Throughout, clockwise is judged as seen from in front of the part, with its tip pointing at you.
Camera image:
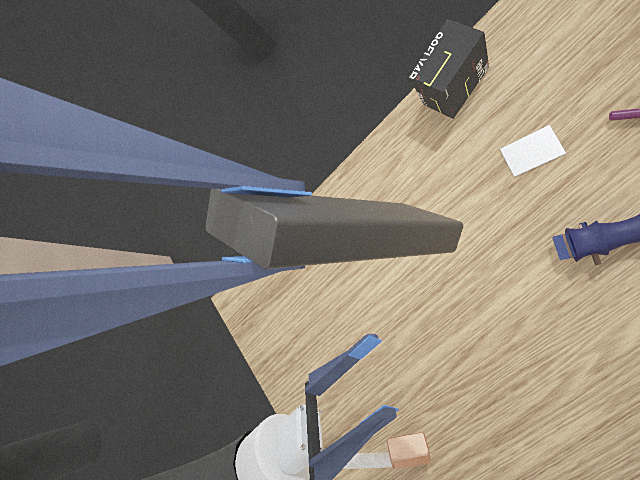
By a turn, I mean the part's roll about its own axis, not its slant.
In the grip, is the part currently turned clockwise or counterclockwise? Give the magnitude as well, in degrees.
Counterclockwise, 17.8 degrees
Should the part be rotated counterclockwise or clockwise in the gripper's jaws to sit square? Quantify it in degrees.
Clockwise, 17.8 degrees
